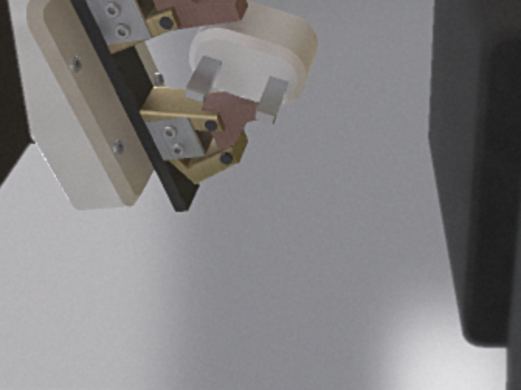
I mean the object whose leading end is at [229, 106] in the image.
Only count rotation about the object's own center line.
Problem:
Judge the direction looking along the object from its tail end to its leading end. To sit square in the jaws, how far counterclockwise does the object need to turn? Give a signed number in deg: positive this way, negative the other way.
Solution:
-30
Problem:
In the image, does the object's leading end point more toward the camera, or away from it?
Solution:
toward
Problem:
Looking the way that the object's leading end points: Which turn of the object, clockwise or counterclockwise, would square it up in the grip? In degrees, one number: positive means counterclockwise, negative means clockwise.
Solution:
-30
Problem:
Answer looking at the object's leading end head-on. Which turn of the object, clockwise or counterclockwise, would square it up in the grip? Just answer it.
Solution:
counterclockwise
